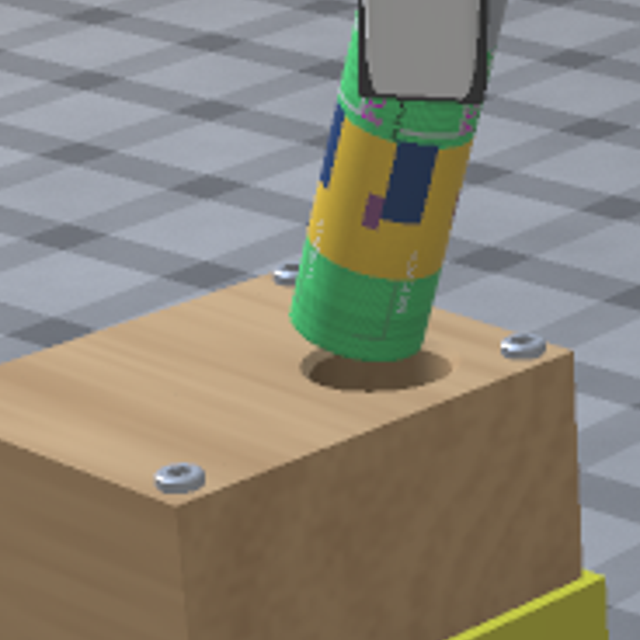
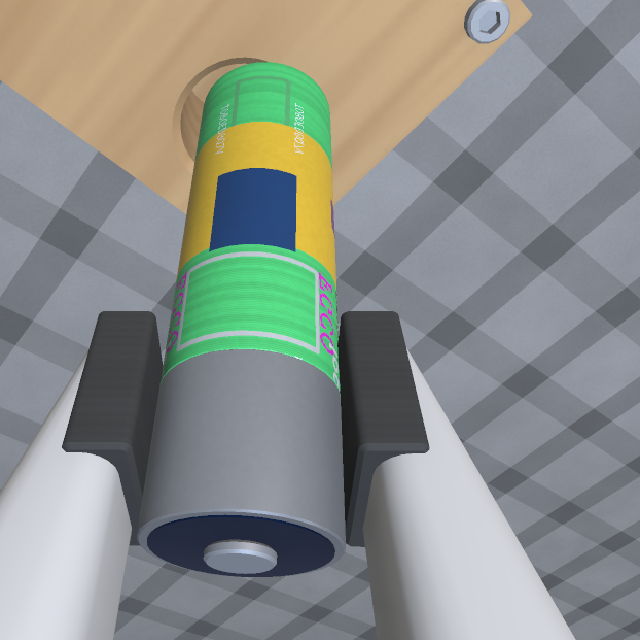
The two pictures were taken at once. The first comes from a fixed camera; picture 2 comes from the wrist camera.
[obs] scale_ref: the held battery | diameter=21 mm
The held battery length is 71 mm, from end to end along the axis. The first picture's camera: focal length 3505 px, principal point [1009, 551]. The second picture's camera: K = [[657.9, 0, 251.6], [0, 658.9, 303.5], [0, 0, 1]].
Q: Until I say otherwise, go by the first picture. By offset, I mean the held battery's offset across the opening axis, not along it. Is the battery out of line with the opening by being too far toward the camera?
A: No
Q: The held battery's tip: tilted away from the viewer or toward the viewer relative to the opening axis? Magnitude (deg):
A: 9° away
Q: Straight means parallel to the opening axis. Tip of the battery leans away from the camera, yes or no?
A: Yes
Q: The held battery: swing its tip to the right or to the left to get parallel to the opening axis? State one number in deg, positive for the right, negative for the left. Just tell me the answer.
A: +15
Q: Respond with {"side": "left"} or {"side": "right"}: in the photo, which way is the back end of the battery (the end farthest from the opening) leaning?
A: {"side": "right"}
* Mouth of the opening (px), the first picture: [380, 363]
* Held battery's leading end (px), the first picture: [356, 328]
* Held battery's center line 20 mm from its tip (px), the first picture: [382, 216]
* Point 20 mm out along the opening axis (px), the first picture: [372, 240]
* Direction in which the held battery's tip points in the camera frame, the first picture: [-0.29, 0.83, 0.48]
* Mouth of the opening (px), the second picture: [243, 130]
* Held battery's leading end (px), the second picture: [266, 117]
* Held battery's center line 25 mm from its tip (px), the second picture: [259, 227]
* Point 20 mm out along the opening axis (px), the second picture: [250, 181]
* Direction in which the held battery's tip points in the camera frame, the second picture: [0.05, -0.79, 0.61]
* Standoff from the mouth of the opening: 4.4 mm
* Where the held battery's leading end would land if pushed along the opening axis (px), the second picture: [264, 108]
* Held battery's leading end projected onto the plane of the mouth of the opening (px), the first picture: [358, 355]
